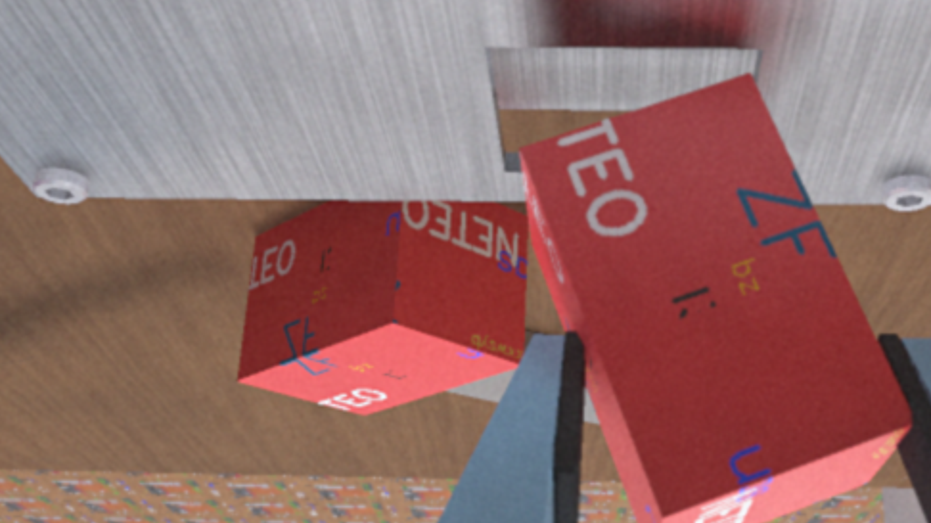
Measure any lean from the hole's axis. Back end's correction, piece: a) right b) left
b

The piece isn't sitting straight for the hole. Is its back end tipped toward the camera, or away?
Away

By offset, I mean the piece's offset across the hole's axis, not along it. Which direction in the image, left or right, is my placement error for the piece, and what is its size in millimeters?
Right, 1.2 mm

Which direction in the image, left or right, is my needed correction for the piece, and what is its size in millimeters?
Left, 1.2 mm
